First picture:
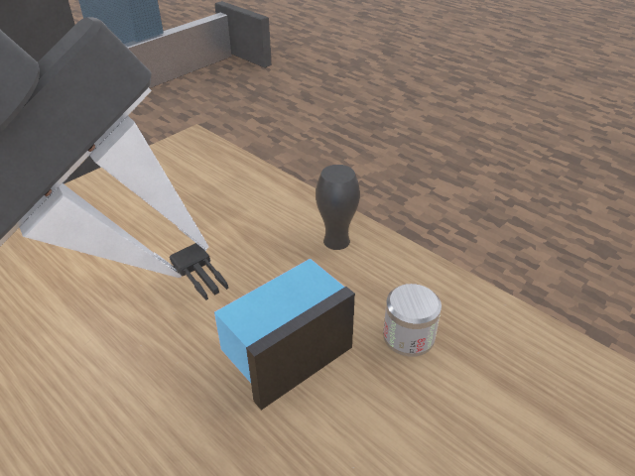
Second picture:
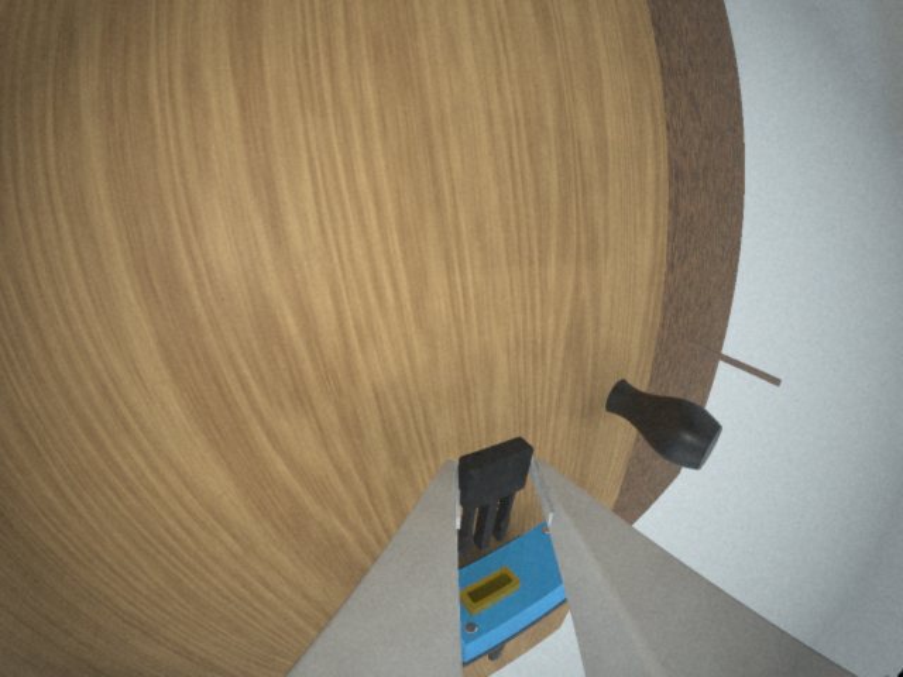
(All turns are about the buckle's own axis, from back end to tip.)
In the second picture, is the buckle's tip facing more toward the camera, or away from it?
away
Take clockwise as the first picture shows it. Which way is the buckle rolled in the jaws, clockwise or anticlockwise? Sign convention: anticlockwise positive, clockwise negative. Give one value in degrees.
-28
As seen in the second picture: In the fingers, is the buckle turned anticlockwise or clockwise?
anticlockwise
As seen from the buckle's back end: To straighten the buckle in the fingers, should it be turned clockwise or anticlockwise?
clockwise
